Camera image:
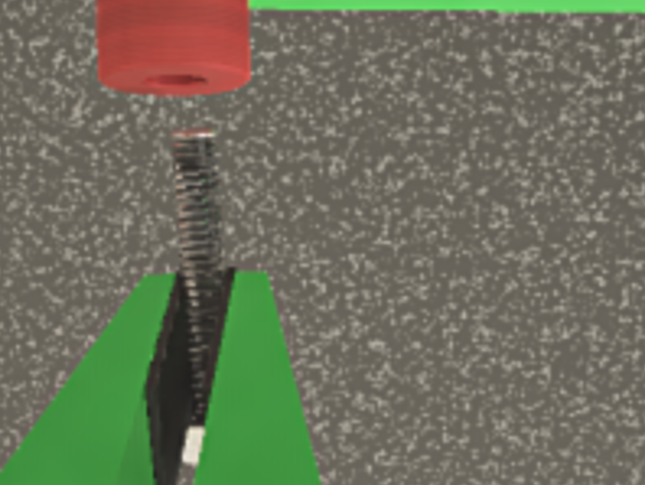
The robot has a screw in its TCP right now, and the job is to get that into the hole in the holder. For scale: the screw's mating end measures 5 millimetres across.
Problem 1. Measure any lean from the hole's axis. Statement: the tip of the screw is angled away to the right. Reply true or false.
false
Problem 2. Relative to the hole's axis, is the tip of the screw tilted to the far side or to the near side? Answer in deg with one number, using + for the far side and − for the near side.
-18
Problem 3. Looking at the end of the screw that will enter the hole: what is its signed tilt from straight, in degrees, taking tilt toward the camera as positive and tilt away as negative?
18°
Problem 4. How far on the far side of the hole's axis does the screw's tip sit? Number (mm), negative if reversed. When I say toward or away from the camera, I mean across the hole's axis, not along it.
1
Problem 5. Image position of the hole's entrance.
(174, 81)
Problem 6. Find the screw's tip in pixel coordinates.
(193, 130)
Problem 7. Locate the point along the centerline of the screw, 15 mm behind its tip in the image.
(203, 273)
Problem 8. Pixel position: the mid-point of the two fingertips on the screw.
(212, 327)
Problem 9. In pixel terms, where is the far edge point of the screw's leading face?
(193, 127)
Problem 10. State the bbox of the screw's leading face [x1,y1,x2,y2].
[170, 126, 216, 134]
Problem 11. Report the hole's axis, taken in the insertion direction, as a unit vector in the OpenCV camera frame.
[-0.02, -1.00, -0.03]
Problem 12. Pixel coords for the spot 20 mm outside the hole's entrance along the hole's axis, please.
(179, 278)
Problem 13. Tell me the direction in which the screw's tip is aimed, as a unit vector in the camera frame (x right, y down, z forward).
[-0.04, -0.94, -0.34]
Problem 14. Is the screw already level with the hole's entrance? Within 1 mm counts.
No
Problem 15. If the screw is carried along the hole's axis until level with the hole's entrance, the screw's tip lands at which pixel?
(192, 82)
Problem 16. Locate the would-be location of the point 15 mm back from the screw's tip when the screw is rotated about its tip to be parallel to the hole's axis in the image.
(197, 277)
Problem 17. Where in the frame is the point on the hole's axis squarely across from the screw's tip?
(175, 129)
